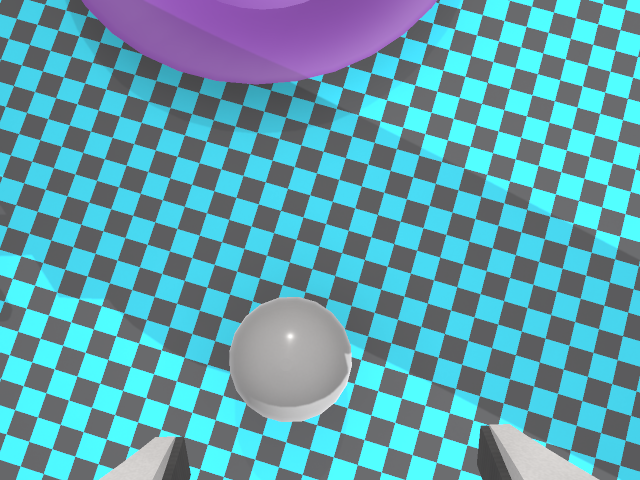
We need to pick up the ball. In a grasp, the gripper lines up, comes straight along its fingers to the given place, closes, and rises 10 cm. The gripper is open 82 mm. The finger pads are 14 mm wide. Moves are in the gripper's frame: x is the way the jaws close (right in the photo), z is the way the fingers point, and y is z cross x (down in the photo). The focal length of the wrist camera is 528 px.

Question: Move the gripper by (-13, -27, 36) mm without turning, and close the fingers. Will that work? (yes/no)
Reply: no

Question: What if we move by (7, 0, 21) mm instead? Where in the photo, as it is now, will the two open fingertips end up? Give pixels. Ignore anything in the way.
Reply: (223, 405) and (480, 395)

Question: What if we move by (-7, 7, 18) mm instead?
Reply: (180, 429) and (437, 420)

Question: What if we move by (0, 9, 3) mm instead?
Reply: (194, 470) and (473, 460)

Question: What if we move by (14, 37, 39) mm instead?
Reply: (262, 448) and (479, 440)

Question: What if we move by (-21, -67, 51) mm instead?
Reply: (130, 177) and (384, 167)
